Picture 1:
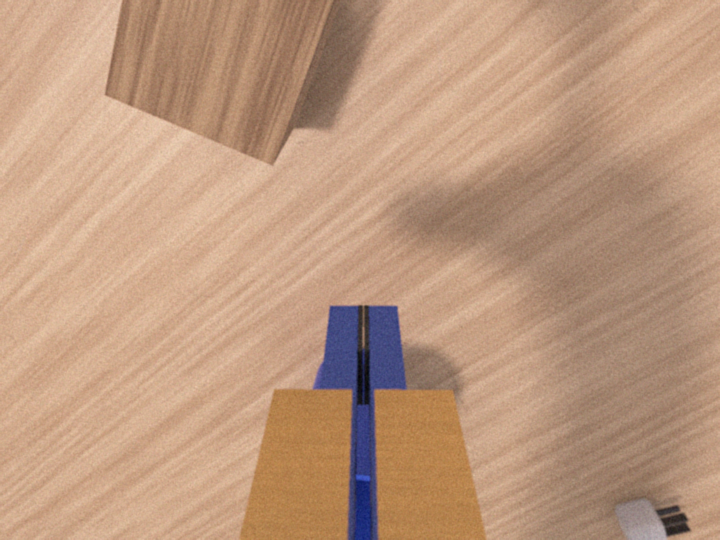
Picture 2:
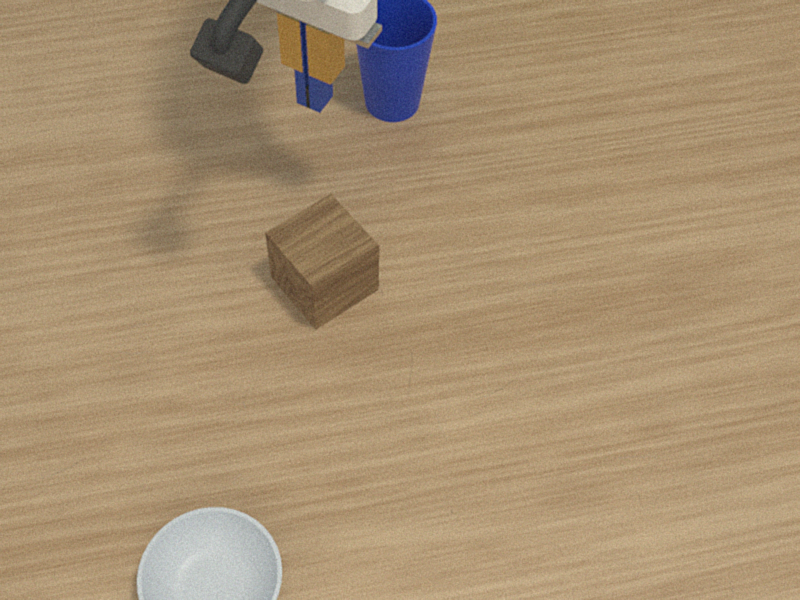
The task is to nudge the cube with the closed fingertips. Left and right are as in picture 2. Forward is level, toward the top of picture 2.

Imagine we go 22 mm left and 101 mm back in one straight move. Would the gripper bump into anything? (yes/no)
no
